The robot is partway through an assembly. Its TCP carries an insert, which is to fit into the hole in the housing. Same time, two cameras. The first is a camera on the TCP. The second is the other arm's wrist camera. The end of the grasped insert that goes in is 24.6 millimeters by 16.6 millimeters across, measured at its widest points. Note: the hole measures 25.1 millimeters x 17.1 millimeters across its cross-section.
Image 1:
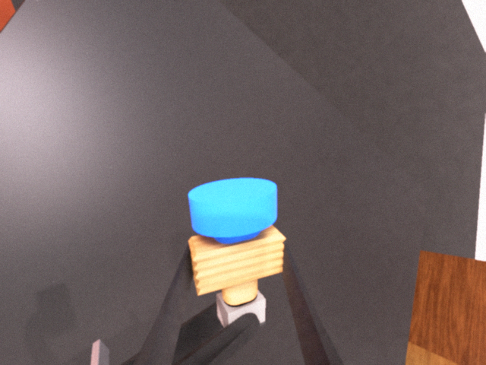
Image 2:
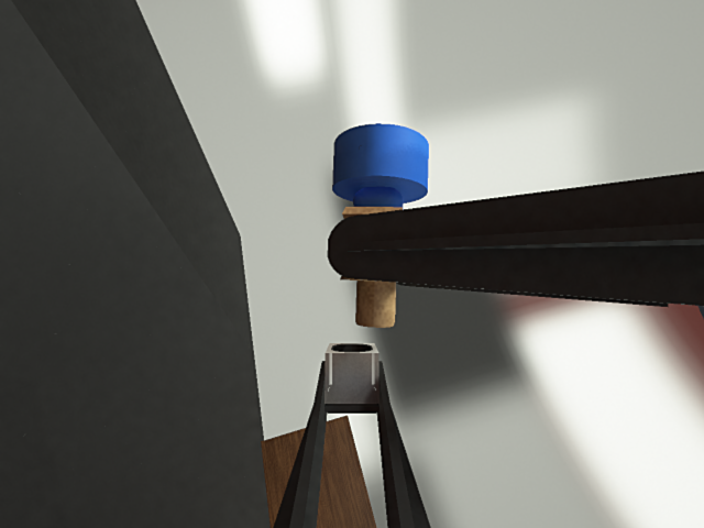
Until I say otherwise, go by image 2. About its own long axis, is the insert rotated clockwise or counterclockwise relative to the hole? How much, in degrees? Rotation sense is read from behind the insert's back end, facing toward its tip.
Clockwise, 8 degrees

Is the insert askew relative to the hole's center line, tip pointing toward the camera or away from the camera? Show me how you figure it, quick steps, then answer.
Tip at (375, 323)
50 mm back along its center line: (379, 209)
If it were straight, that would be at (374, 210)
The difference has a component of 1.4 px toward the camera
At about 0.55 px/mm, that's 1.4 / 0.55 = 2.5 mm
Its back end leans asin(2.5 / 50) = 3° that way, so its tip points away from the camera
=> Away

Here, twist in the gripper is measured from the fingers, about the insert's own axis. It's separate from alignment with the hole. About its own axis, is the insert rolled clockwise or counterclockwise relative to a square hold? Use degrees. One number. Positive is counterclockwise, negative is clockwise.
18

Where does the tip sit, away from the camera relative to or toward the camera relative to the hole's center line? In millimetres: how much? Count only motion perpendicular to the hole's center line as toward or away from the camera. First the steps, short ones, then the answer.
Image 2: tip at (375, 323), hole at (351, 347)
Image 1: tip at (240, 294), hole at (240, 296)
Let g be the gap along the axis, d the offset away from image 2's camera, and s the offset to the right in image 2
s ≈ 10.4 mm
In image 2 it looks 10.2 mm out along the axis: 0.99 g + 0.15 d = 10.2
In image 1 it looks -0.1 mm across the axis (right is positive): 0.91 d + 0.41 s = -0.1
Solving: g = 11.0 mm, d = -4.8 mm
=> Toward, 4.8 mm

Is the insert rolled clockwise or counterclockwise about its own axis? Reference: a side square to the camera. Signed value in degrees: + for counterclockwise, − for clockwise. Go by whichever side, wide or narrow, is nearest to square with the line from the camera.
-4

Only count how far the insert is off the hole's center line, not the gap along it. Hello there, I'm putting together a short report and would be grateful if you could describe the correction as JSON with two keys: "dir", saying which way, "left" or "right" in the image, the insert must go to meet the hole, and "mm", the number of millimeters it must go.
{"dir": "left", "mm": 10.4}

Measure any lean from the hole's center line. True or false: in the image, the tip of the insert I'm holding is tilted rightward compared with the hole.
False

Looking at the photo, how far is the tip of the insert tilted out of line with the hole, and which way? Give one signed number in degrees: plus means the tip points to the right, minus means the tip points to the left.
-2°
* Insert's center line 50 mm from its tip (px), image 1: (236, 229)
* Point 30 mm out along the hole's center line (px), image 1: (239, 260)
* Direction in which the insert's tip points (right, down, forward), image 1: [0.05, 0.95, 0.31]
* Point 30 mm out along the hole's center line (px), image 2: (351, 280)
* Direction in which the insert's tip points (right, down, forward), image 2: [-0.04, 1.00, -0.03]
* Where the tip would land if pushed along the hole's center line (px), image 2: (375, 349)
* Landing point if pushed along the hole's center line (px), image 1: (240, 307)

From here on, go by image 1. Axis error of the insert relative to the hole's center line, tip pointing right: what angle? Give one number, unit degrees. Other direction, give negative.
2

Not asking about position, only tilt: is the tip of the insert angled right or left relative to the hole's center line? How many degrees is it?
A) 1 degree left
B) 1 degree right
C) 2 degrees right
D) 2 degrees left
C
